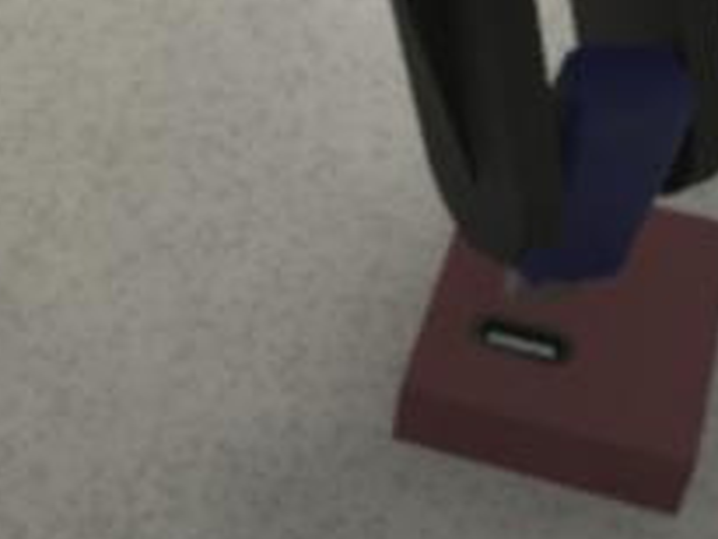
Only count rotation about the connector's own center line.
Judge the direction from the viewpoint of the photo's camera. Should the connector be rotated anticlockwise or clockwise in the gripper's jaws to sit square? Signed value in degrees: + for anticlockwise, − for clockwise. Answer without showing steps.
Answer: 17

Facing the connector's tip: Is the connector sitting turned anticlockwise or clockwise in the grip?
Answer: anticlockwise

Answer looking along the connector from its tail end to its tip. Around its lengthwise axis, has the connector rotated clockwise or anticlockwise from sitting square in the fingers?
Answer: clockwise

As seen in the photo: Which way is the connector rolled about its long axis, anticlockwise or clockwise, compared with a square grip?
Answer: clockwise
